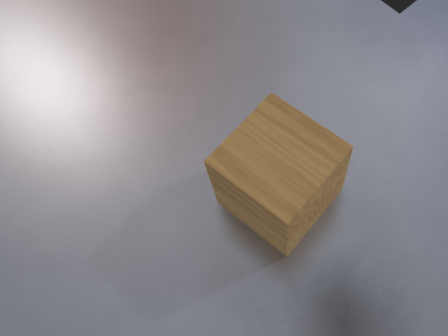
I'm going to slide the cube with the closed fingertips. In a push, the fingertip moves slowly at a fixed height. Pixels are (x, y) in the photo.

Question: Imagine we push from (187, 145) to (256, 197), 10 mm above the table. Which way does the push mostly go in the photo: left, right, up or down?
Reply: right

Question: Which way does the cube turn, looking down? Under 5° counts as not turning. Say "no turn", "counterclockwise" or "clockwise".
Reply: counterclockwise
